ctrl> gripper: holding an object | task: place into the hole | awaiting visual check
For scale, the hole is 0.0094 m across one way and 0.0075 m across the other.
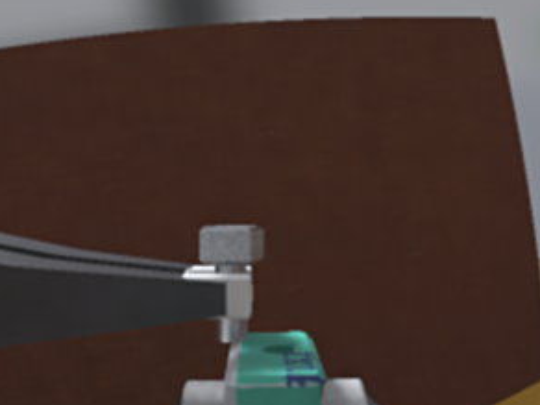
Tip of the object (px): (233, 338)
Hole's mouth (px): (283, 349)
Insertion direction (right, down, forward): [0.01, 1.00, 0.05]
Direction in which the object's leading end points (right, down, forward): [0.01, 1.00, 0.03]
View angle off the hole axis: 76°
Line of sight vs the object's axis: 78°
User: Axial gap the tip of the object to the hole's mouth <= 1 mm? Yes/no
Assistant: Yes
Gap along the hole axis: 0 mm
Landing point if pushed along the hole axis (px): (233, 339)
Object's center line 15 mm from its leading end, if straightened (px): (232, 278)
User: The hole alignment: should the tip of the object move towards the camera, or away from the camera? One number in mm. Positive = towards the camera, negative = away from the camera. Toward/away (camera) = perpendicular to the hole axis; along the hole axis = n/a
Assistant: 11
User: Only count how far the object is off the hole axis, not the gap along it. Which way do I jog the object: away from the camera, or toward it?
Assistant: toward
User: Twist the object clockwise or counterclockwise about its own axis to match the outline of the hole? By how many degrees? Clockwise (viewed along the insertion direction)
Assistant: 14° counterclockwise
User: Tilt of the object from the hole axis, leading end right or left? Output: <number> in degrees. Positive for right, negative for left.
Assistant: 0
